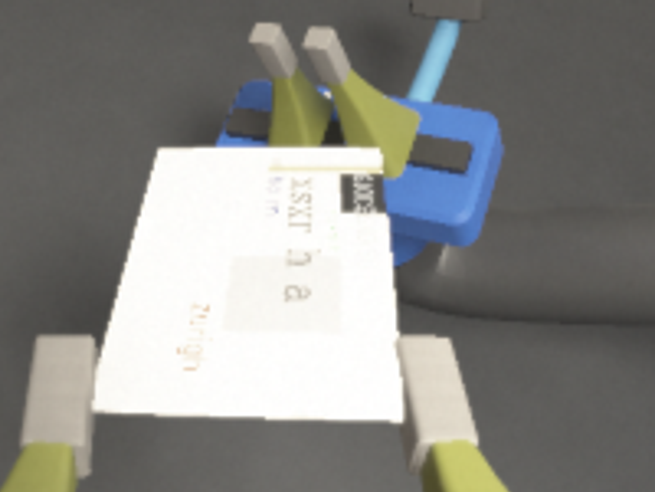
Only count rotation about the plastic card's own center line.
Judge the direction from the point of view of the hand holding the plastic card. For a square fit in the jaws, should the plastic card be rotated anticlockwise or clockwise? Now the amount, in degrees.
6 deg clockwise
